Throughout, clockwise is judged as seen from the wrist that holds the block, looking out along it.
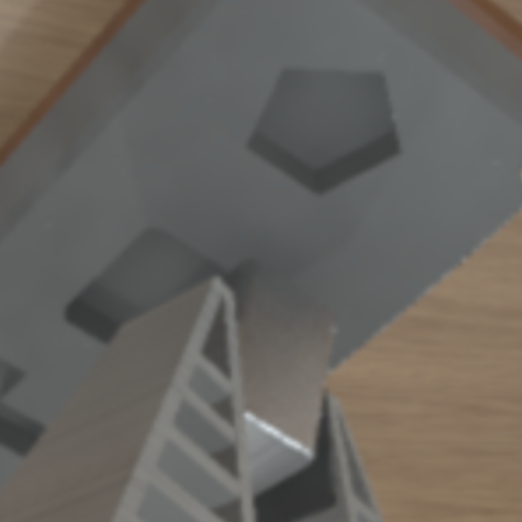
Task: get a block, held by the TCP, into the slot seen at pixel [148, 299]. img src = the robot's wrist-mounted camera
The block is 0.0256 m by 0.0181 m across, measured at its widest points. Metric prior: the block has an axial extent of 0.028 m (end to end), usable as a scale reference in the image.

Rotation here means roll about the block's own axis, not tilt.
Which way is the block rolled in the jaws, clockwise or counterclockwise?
counterclockwise

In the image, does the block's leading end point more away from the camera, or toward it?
away
